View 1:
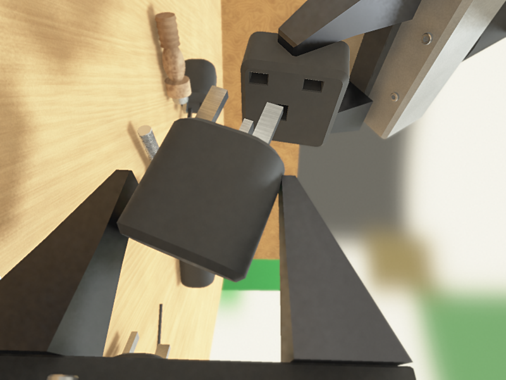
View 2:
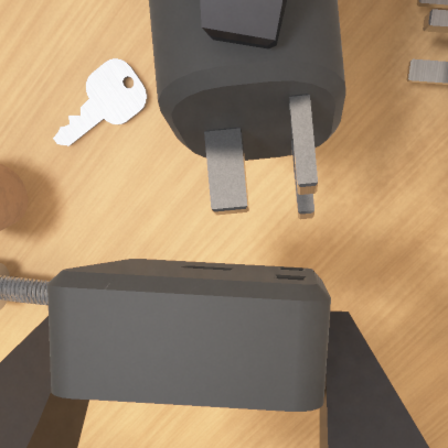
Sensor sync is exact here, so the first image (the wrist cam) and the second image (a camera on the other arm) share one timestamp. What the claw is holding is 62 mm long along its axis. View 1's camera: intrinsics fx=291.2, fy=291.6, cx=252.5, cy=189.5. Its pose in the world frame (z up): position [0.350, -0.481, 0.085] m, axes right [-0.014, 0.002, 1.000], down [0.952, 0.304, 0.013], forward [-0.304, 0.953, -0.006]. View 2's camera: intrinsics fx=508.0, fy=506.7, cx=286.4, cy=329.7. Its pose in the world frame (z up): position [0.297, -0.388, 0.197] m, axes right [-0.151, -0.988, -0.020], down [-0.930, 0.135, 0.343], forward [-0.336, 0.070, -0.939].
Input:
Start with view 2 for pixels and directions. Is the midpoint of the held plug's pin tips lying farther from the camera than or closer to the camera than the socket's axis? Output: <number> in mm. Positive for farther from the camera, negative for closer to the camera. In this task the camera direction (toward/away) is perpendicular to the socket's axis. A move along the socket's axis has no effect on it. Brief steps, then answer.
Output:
View 2: tip at (264, 208), socket at (244, 269)
View 1: tip at (248, 113), socket at (283, 100)
Let g be the gap along the axis, d the offset away from view 2's camera, and s the offset to the right in view 2
s ≈ 3.7 mm
In view 2 it looks 13.7 mm out along the axis: 1.0 g + 0.08 d = 13.7
In view 1 it looks -12.7 mm across the axis (right is positive): -0.99 d - 0.11 s = -12.7
Solving: g = 12.7 mm, d = 12.4 mm
Answer: 12.4

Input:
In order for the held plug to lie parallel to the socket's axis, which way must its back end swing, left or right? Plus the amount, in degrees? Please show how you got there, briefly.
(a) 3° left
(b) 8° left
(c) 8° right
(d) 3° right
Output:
Tip at (264, 208)
30 mm back along its center line: (252, 75)
If it were straight, that would be at (270, 63)
The difference has a component of 18.3 px left
At about 4.63 px/mm, that's 18.3 / 4.63 = 4.0 mm
Its back end leans asin(4.0 / 30) = 8° that way, so its tip points right
Answer: c

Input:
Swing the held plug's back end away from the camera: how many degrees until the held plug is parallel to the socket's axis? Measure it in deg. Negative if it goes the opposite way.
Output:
-12
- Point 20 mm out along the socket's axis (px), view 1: (276, 136)
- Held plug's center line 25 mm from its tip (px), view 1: (224, 166)
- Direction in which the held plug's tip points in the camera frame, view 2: [0.09, 1.00, -0.01]
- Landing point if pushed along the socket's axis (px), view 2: (261, 266)
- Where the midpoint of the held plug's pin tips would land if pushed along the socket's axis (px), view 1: (254, 91)

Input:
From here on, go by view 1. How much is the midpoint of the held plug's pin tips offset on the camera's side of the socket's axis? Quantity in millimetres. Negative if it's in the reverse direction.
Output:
1.4
